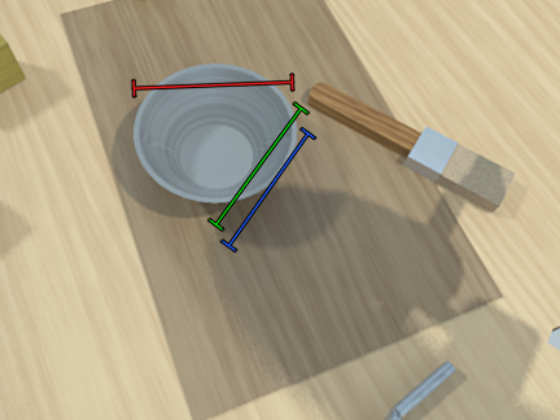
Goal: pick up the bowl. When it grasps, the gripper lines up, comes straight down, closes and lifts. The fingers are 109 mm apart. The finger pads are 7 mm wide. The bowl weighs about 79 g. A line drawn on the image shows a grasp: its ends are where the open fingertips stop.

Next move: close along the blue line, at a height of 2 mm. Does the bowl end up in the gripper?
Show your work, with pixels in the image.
Open fingertips: [228, 245] and [308, 133]
Way in: clear.
The fingers overlap it by 39 mm from their tips.
They meet a corner or a slope.
That's too steep for friction to hold.
Answer: No.
